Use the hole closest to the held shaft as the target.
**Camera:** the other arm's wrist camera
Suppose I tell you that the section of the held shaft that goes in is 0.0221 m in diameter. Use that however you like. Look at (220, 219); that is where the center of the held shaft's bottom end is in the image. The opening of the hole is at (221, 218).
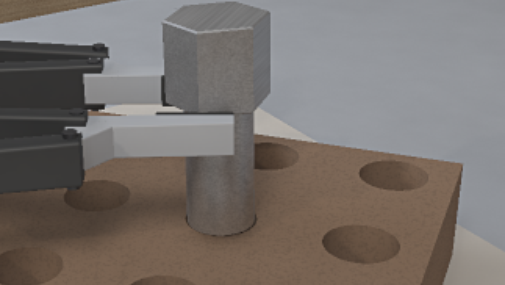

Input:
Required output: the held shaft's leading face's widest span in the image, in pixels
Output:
67 px
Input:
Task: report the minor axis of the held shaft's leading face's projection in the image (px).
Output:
32 px
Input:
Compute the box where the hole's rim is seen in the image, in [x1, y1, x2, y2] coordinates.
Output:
[185, 201, 256, 236]
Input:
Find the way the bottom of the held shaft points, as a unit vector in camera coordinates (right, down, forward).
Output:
[0.07, 0.91, 0.42]
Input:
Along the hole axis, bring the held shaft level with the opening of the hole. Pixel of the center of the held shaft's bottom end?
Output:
(220, 226)
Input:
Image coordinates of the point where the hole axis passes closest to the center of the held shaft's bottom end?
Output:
(221, 210)
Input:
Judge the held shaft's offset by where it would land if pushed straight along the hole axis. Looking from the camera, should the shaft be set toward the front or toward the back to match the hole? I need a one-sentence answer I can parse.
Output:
It should be set toward the back.
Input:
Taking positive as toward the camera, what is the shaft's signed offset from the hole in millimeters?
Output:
+5.9 mm
